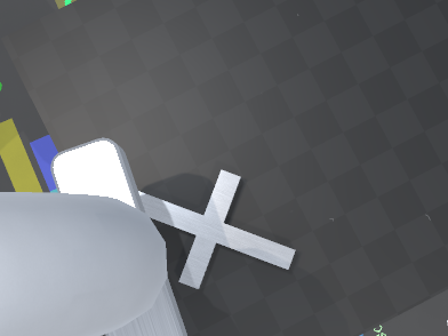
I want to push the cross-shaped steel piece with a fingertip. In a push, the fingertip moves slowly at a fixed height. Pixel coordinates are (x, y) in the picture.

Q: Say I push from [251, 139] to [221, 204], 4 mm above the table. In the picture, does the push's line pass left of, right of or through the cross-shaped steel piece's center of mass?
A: Through it

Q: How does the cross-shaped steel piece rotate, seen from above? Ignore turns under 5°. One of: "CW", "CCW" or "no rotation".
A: no rotation
